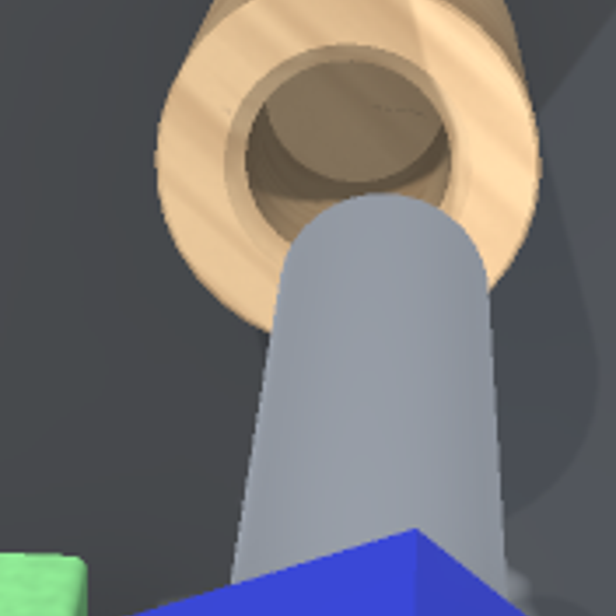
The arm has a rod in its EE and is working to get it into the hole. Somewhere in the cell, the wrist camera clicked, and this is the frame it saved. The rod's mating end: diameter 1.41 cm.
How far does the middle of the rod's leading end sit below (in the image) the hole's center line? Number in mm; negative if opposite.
0.5
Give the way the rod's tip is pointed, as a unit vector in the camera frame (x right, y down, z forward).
[0.04, -0.26, 0.97]
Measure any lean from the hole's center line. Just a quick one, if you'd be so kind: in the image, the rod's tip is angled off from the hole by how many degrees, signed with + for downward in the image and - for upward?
-5.2°
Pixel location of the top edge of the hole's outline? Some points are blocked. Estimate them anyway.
(347, 64)
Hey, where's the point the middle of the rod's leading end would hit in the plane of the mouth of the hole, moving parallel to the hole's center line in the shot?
(388, 172)
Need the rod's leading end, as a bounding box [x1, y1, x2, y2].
[279, 194, 488, 390]
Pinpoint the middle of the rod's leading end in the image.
(383, 293)
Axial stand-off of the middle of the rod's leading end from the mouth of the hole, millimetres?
Unclear when looking along the axis: about 21 to 43 mm. A look from the side would settle it.
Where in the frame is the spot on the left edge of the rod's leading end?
(279, 292)
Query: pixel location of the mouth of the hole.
(347, 166)
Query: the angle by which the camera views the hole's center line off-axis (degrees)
13.0°
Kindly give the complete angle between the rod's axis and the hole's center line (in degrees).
5.2°
